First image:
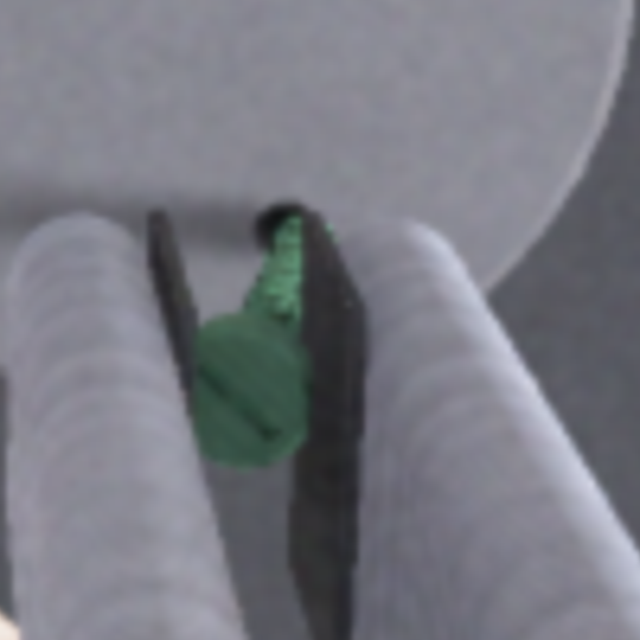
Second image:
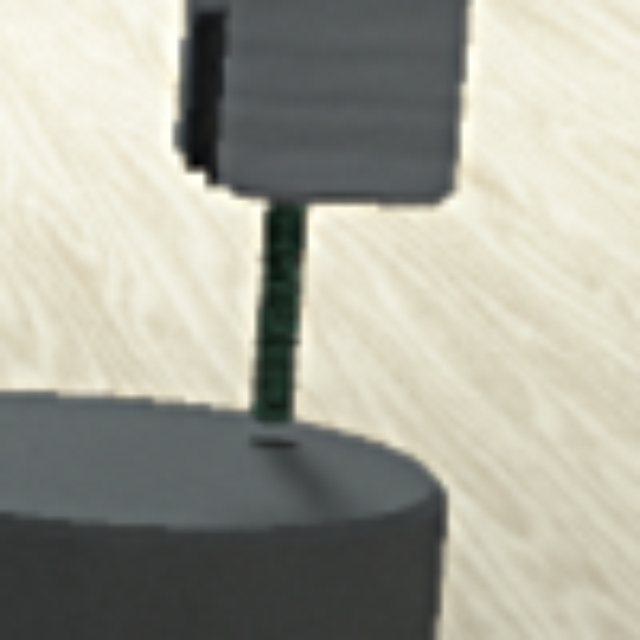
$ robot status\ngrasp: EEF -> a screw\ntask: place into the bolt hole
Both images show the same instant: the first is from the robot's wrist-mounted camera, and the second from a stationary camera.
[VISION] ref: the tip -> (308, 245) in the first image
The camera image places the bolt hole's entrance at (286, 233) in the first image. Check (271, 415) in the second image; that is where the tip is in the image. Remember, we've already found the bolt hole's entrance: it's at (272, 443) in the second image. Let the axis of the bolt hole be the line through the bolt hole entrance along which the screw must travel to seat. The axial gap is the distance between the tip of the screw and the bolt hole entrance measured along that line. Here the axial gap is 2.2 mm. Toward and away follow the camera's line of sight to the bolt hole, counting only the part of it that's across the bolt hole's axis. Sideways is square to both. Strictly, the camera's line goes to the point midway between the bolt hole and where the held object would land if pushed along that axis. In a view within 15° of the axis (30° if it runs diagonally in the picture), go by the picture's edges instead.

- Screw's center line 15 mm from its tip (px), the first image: (275, 316)
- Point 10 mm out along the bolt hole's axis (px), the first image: (312, 293)
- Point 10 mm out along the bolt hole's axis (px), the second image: (281, 329)
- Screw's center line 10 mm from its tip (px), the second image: (278, 312)
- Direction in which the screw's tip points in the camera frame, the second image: [-0.06, 0.91, 0.41]
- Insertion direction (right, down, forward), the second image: [-0.07, 0.99, 0.12]
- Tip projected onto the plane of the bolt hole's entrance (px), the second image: (269, 440)
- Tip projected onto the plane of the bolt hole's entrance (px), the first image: (302, 232)
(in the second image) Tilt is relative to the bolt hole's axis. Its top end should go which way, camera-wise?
Away from the camera.
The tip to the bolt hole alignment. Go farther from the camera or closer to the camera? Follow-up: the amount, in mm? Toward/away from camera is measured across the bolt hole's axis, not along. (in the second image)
1.0 mm closer
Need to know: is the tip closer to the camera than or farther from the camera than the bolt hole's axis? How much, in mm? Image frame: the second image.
1.0 mm farther
